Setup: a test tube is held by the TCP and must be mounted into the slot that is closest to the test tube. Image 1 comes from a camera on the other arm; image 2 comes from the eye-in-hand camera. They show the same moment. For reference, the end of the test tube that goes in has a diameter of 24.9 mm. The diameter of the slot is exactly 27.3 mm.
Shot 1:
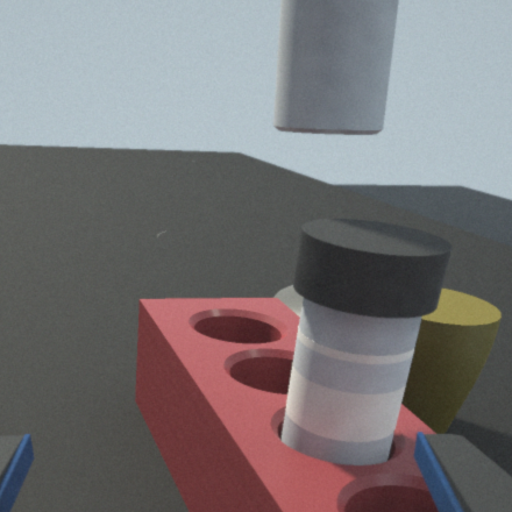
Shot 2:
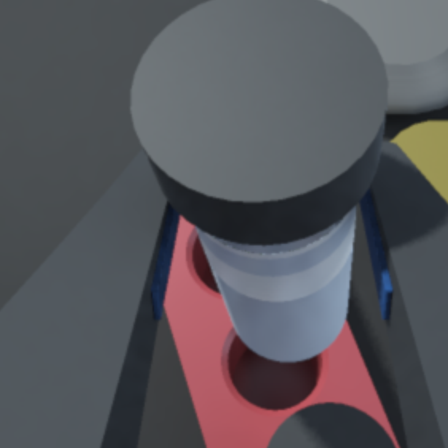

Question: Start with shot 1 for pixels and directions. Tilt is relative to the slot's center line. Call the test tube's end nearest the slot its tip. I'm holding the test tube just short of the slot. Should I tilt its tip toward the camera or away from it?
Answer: Away from the camera.

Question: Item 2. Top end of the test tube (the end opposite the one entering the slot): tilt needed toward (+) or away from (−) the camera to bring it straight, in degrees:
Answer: 3°

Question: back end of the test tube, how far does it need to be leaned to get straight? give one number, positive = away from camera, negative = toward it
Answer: -3°

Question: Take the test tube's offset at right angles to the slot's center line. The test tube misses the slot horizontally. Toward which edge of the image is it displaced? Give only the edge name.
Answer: right

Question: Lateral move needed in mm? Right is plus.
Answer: -2.6 mm

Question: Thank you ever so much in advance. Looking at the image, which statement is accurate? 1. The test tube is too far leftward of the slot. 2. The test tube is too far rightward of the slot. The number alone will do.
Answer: 2

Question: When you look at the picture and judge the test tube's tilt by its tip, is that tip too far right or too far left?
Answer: The tip is too far right.

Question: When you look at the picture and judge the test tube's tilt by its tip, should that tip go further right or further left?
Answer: The tip should go further left.
